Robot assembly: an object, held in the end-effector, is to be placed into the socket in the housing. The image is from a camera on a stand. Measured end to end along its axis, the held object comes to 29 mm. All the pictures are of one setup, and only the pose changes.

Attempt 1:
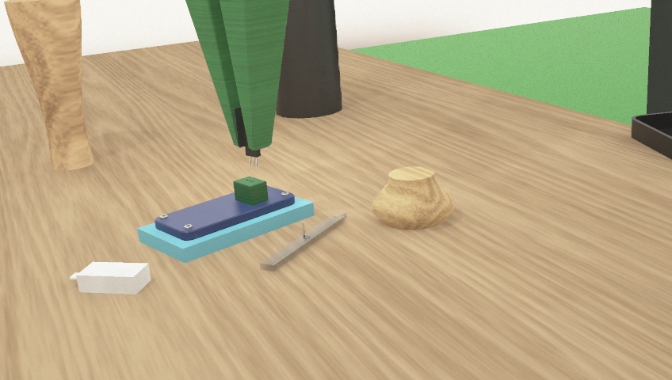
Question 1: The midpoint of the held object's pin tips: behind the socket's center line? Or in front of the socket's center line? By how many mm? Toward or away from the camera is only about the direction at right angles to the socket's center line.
behind, 8 mm

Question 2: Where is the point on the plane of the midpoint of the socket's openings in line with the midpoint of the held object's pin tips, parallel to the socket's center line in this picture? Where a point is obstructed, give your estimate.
[255, 176]

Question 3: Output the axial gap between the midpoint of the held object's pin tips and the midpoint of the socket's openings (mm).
7 mm

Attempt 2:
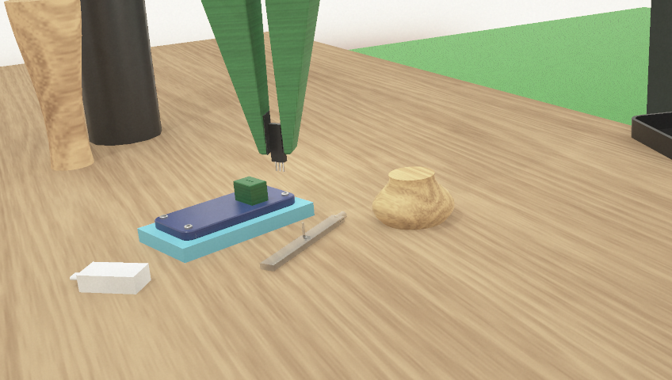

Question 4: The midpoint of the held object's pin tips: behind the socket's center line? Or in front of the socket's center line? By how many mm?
behind, 3 mm

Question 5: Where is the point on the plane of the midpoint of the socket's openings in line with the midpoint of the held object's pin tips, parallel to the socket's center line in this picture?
[280, 176]

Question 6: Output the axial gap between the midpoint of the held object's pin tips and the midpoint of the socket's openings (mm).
3 mm

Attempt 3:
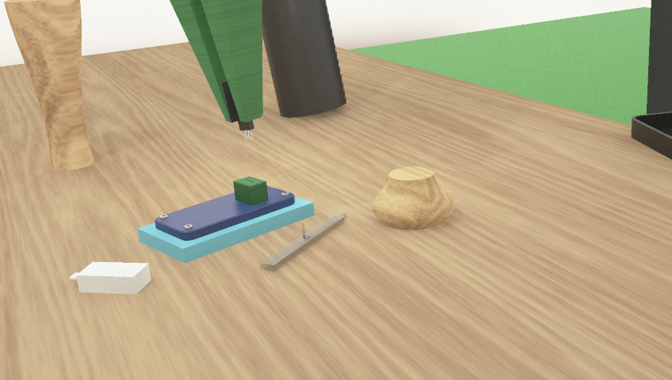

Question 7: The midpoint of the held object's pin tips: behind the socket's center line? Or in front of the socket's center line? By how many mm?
behind, 2 mm

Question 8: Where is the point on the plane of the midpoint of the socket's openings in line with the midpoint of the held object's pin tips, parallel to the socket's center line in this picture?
[254, 179]

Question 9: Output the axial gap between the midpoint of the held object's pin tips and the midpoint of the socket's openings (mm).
24 mm

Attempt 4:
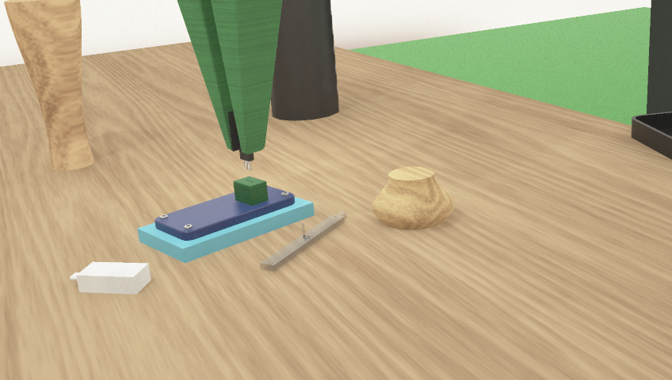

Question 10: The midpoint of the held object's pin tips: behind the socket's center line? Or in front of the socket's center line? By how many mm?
0 mm

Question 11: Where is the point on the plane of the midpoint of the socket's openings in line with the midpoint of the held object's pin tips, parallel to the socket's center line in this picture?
[249, 180]

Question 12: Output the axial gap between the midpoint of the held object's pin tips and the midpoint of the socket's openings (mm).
7 mm

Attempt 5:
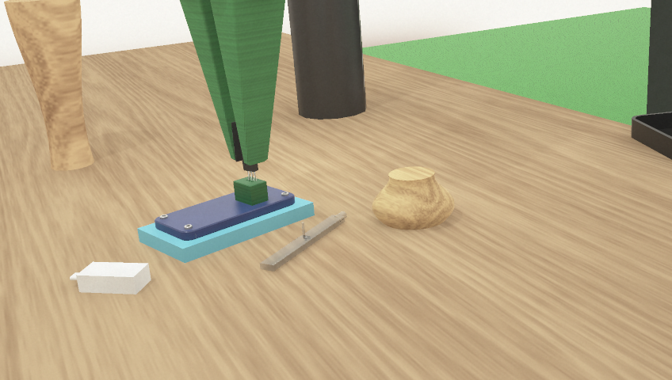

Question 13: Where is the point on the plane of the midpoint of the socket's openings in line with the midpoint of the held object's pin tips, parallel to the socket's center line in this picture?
[252, 180]

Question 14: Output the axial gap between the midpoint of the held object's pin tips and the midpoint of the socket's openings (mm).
0 mm

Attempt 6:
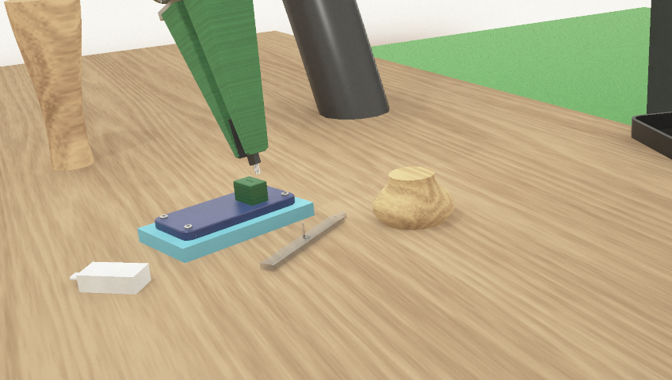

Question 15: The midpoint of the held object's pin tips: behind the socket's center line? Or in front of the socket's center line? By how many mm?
in front, 3 mm

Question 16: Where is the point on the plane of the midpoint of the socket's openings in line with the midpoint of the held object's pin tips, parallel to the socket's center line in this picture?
[259, 181]

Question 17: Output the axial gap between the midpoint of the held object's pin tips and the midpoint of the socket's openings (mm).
5 mm

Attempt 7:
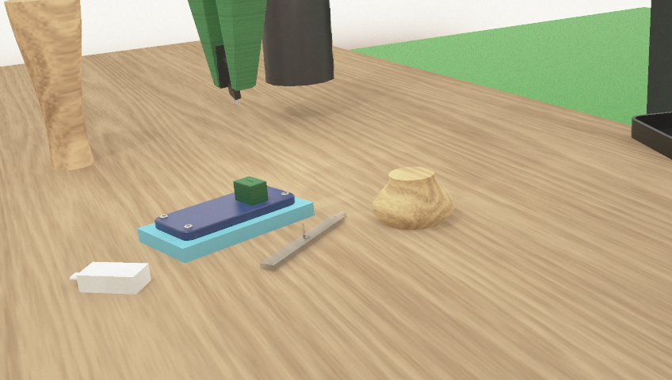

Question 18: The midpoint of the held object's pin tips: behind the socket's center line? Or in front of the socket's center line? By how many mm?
in front, 2 mm

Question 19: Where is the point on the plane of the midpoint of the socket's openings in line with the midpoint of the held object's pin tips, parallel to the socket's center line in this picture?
[246, 182]

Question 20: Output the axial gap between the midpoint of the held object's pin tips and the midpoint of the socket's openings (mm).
45 mm

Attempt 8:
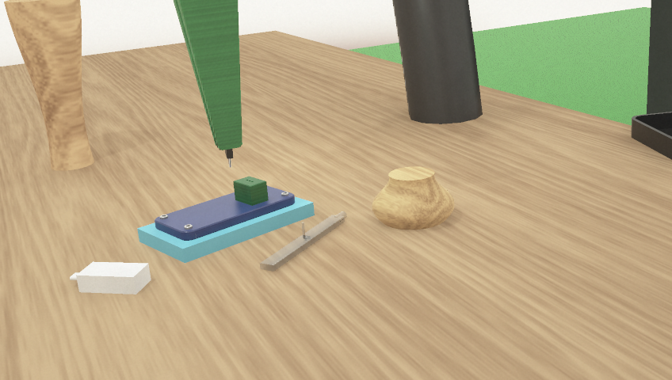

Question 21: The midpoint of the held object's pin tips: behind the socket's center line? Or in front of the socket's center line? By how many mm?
behind, 3 mm

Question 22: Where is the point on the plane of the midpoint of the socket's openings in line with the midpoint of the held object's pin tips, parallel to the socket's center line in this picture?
[231, 181]

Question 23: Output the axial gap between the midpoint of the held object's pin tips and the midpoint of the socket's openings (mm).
10 mm
